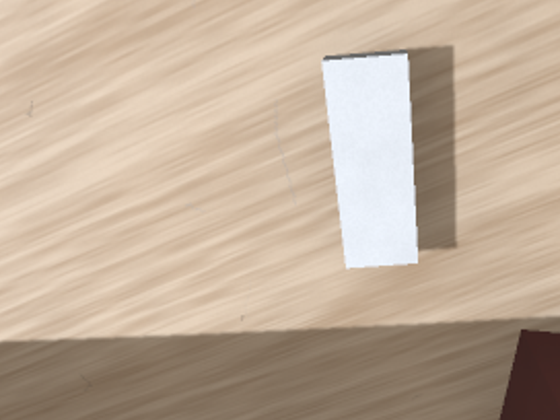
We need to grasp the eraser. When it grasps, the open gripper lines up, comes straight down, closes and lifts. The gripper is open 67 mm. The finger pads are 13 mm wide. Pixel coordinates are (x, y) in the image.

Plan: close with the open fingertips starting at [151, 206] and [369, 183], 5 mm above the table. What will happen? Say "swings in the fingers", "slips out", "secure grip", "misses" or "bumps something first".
bumps something first
